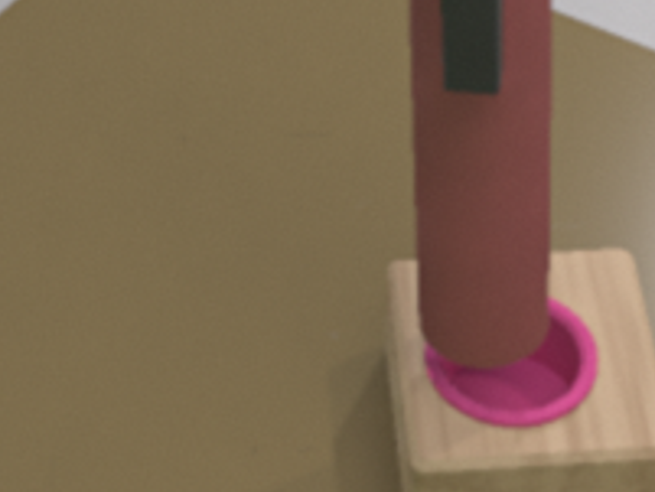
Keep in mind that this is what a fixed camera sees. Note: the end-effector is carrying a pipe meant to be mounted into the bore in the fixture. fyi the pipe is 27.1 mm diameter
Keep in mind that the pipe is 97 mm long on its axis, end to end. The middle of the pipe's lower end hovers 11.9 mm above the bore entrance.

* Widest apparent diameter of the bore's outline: 140 px
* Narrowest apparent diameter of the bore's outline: 107 px
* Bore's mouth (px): (511, 352)
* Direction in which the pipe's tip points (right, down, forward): [0.04, 0.85, 0.52]
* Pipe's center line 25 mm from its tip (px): (482, 228)
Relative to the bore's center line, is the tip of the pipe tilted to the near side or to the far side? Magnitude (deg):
Near side, 2 degrees
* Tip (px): (483, 318)
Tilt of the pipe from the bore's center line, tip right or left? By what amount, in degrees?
Right, 2 degrees
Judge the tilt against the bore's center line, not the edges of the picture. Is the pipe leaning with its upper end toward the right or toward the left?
Its upper end is leaning toward the left.
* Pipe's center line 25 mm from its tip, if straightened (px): (487, 232)
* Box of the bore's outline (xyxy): [441, 299, 581, 408]
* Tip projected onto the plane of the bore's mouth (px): (481, 357)
